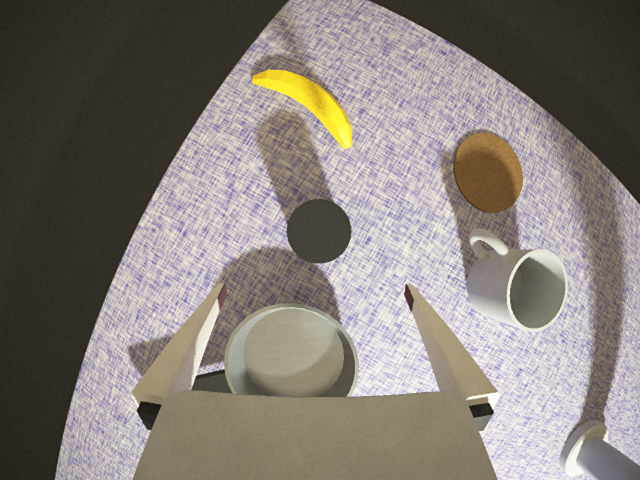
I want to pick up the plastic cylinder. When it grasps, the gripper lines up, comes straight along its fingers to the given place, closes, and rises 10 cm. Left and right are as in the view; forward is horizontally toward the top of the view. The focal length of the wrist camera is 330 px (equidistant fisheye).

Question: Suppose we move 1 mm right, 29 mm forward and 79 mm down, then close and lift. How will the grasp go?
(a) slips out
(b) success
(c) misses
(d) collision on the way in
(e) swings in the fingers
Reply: b

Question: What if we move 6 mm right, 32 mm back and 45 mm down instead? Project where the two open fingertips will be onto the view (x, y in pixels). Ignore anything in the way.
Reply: [251, 324] and [395, 324]

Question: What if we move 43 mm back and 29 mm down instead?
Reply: [239, 344] and [392, 344]

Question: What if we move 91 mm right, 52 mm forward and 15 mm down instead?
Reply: [375, 203] and [516, 208]

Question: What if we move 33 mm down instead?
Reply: [238, 282] and [392, 283]
